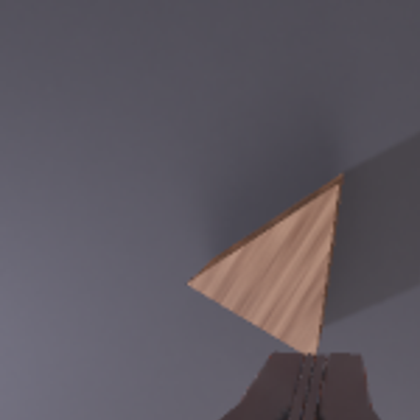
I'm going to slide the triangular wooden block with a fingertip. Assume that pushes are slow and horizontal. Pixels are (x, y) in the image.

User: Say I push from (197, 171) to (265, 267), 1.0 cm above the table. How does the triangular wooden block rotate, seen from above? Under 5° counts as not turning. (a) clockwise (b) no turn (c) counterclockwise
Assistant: c

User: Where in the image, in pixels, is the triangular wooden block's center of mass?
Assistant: (286, 265)

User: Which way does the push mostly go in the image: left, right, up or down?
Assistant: down
